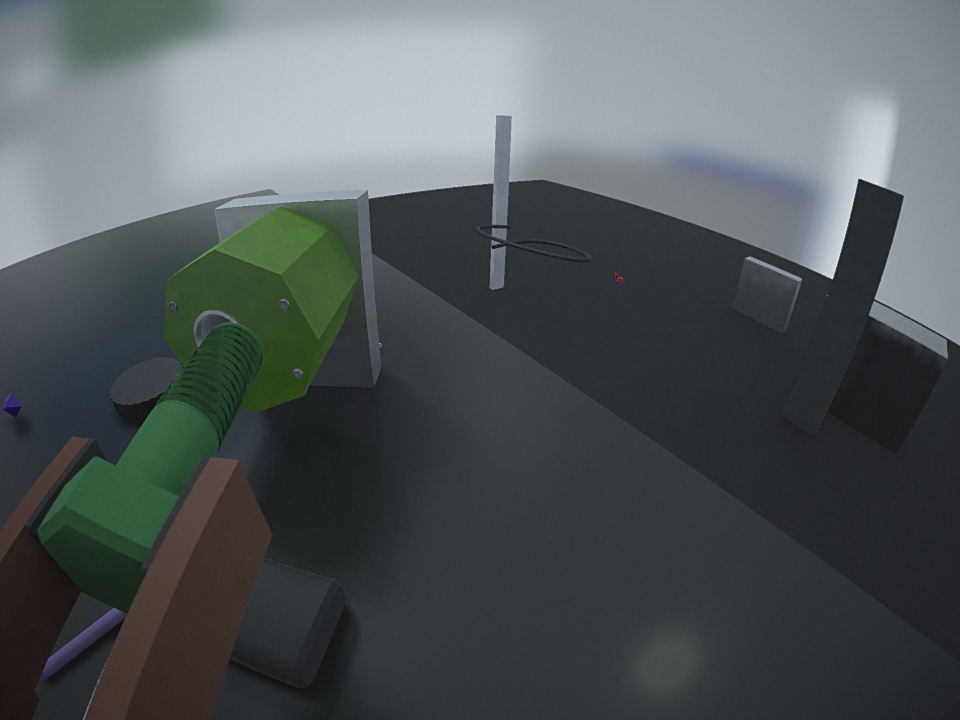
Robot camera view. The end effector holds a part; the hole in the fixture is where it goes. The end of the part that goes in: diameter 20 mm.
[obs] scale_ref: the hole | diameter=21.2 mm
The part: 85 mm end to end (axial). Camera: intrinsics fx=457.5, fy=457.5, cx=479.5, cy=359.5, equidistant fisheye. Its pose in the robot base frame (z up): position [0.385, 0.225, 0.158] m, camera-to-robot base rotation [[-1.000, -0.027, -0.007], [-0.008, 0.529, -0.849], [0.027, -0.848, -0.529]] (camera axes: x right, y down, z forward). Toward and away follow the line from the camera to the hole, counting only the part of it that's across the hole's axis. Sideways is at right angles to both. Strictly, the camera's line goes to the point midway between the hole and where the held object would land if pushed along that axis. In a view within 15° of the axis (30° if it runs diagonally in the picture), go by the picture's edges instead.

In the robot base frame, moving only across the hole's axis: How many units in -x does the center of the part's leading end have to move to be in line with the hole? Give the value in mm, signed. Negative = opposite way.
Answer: -33.6

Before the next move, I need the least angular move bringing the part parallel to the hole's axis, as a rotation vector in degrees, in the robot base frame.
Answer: [-1, 0, -7]

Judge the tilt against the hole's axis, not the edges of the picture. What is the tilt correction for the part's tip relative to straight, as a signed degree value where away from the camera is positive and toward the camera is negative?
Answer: -6.2°

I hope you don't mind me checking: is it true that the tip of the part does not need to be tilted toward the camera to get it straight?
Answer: No

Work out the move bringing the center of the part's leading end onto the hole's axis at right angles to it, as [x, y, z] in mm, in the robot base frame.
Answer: [33.6, 0.0, -19.1]

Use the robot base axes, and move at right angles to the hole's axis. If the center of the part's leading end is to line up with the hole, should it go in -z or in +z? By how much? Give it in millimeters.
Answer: -z, 19.1 mm

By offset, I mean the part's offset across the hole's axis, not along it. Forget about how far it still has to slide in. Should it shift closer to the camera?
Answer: No
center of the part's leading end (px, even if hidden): (235, 349)
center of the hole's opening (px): (219, 339)
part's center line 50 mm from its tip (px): (170, 457)
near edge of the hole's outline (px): (231, 325)
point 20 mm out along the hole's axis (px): (197, 364)
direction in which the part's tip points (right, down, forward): [-0.11, -0.51, 0.85]
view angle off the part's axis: 36.5°
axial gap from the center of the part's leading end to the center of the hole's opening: 39.2 mm
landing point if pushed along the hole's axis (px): (280, 296)
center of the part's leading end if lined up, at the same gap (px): (172, 393)
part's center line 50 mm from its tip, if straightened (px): (152, 458)
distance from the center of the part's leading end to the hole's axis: 38.7 mm
